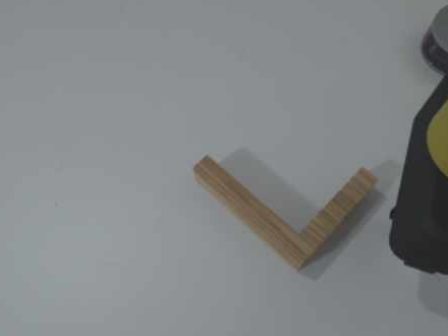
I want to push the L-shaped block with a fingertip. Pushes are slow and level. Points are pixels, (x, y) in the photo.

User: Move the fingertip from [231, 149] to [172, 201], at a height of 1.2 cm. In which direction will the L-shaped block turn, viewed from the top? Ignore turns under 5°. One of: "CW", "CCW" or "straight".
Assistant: CCW
